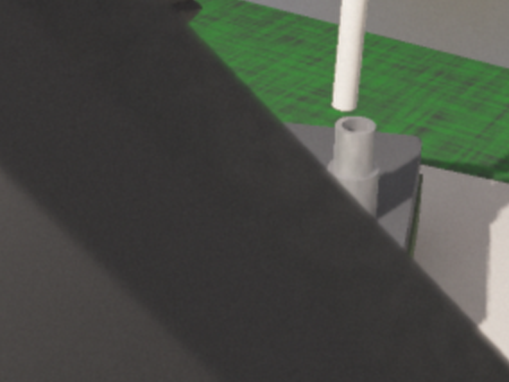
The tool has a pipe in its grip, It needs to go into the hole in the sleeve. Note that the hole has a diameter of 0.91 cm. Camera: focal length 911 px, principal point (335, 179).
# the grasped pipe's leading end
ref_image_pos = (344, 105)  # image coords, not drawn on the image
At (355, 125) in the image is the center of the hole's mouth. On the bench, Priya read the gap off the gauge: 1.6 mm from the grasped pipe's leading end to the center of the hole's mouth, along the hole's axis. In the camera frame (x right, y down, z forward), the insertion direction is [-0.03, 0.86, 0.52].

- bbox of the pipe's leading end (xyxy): [332, 100, 356, 110]
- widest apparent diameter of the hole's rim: 28 px
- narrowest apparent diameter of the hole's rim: 13 px
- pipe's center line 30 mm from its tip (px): (353, 19)
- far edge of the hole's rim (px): (355, 119)
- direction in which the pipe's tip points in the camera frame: [-0.09, 0.86, 0.49]
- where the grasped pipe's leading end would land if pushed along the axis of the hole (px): (344, 109)
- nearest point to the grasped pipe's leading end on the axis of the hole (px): (355, 121)
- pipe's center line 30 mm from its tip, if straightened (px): (347, 20)
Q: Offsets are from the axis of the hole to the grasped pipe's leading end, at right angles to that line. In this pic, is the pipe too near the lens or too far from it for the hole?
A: Too far
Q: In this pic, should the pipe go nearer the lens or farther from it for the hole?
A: Nearer
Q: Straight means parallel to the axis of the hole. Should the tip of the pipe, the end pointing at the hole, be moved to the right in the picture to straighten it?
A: Yes
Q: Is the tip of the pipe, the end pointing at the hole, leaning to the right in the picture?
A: No
